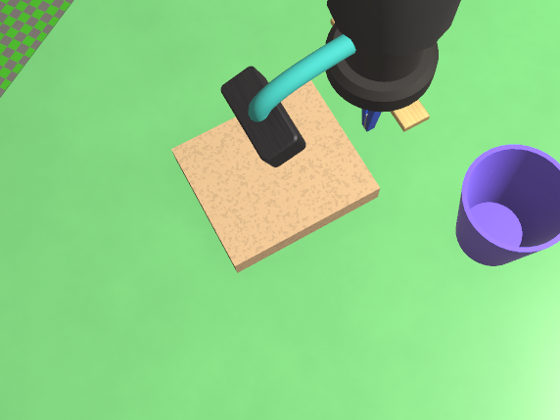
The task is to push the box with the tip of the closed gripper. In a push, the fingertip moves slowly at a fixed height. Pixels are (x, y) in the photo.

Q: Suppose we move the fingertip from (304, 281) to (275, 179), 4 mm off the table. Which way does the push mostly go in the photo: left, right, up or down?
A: up

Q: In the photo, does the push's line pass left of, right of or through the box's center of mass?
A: Through it

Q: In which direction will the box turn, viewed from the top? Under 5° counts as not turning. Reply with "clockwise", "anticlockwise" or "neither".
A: neither
